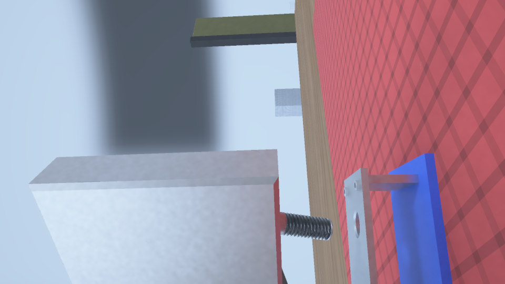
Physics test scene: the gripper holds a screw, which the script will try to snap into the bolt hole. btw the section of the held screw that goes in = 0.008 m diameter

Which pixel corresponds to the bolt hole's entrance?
(356, 224)
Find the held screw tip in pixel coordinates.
(328, 229)
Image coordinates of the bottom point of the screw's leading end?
(327, 240)
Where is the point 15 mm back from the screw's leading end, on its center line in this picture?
(289, 224)
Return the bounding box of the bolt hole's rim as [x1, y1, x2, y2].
[353, 212, 359, 236]
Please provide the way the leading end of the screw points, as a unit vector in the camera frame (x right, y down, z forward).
[0.96, 0.17, 0.20]
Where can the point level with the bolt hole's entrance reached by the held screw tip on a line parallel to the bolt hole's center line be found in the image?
(361, 229)
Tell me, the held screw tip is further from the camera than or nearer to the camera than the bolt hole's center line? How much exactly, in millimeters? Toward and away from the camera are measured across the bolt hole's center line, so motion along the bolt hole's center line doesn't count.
Nearer, 7.0 mm
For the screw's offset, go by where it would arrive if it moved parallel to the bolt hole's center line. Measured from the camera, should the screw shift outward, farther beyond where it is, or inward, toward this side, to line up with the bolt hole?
Outward
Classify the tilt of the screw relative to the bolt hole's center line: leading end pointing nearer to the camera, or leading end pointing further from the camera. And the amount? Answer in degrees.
Further, 19°
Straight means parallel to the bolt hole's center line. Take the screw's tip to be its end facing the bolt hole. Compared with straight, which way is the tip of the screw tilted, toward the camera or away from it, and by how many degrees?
Away from the camera, 19°
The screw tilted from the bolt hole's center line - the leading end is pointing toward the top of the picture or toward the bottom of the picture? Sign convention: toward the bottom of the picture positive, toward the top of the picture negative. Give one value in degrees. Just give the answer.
7
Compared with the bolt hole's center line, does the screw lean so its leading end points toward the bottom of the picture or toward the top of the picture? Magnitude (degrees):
Down, 7°
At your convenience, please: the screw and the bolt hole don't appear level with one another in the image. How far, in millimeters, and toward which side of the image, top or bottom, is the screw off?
Toward the bottom, 1.9 mm
